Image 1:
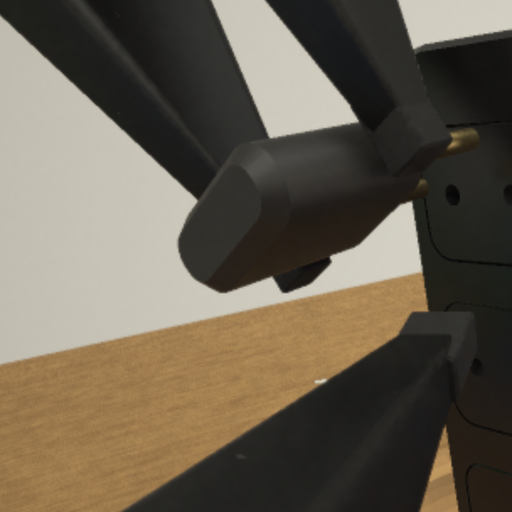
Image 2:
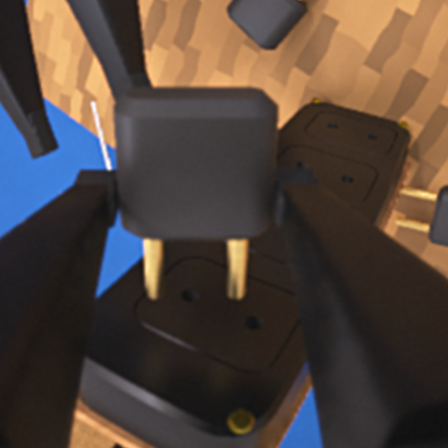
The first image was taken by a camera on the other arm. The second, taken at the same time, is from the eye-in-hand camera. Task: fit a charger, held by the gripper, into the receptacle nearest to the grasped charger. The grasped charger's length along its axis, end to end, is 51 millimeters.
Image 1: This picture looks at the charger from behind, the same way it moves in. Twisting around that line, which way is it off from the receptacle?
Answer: Counterclockwise.

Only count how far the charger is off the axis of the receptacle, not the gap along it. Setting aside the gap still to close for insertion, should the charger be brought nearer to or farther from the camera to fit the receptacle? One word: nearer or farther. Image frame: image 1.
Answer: farther

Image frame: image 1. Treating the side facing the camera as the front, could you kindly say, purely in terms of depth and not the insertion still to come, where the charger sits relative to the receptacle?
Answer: In front of it

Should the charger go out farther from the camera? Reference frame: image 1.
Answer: Yes

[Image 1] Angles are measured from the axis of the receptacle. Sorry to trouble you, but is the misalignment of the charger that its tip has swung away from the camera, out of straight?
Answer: Yes

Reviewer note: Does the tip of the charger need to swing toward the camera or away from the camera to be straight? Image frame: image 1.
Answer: The tip needs to swing 4.7° toward the camera.

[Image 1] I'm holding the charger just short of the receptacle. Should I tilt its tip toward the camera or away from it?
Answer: Toward the camera.

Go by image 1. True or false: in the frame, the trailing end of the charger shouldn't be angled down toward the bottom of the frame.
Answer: True

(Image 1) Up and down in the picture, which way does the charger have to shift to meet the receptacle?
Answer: Down
